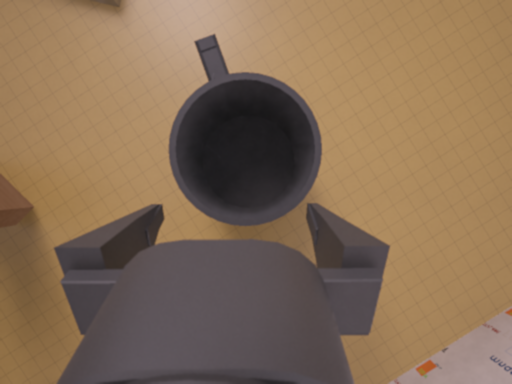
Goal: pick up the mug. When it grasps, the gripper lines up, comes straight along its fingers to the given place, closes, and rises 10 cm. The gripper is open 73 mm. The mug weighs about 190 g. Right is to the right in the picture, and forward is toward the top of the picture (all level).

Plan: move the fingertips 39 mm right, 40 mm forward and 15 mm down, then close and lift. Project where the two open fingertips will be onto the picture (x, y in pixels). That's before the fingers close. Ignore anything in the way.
[241, 138] and [371, 137]

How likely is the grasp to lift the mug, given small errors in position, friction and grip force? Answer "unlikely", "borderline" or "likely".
likely

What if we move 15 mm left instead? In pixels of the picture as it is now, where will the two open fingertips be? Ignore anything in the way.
[135, 211] and [277, 210]

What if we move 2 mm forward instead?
[163, 207] and [306, 206]
